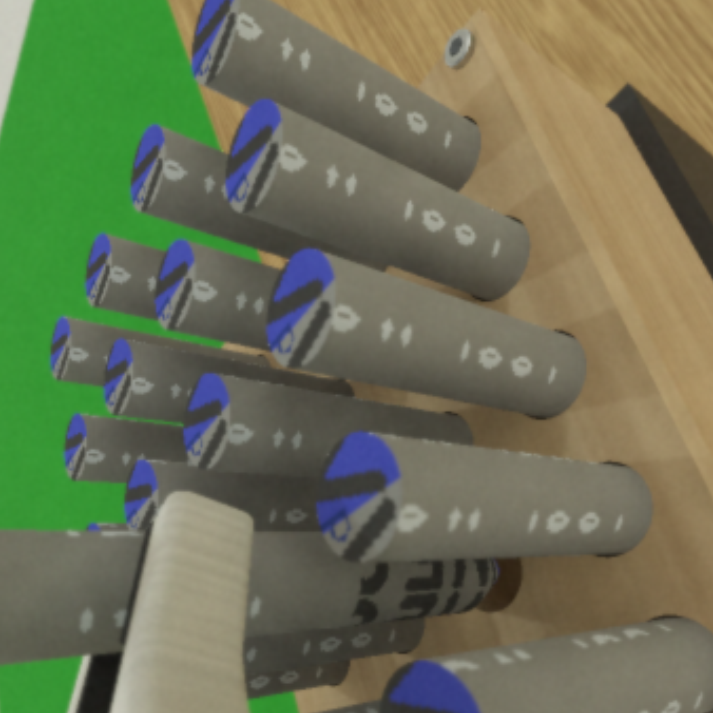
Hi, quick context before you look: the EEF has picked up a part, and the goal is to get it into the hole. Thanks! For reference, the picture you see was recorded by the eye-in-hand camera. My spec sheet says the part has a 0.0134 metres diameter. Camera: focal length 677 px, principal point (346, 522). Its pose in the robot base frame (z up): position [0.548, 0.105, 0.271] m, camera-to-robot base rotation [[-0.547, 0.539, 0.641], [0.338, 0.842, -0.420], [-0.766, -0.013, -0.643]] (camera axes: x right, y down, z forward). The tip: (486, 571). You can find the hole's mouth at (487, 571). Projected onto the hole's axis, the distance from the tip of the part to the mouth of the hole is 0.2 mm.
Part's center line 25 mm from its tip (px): (381, 576)
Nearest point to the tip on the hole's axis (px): (486, 571)
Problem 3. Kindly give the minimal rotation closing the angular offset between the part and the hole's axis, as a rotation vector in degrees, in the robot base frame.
[0, 1, 0]
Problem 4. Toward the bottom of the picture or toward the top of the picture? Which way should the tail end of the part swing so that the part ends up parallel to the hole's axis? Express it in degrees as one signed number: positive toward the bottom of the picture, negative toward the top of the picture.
0
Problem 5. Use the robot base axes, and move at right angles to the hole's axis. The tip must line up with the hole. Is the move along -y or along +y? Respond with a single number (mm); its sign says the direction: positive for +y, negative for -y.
0.0
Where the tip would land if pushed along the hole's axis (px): (487, 571)
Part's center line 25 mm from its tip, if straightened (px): (380, 576)
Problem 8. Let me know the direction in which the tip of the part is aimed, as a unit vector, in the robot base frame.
[0.01, 0.00, -1.00]
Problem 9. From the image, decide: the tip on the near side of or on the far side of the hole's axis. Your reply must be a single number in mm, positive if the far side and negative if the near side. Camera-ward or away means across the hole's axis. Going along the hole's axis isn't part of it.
0.1
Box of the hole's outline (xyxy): [455, 529, 522, 612]
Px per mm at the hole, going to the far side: 4.6
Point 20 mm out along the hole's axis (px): (405, 575)
